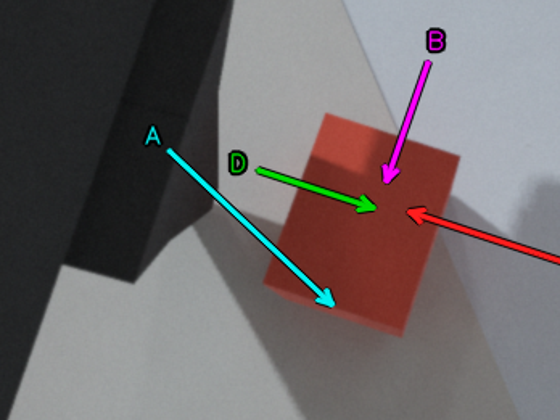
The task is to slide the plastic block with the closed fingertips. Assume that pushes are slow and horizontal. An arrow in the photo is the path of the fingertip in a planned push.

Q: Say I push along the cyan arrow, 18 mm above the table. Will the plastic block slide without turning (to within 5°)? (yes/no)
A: no
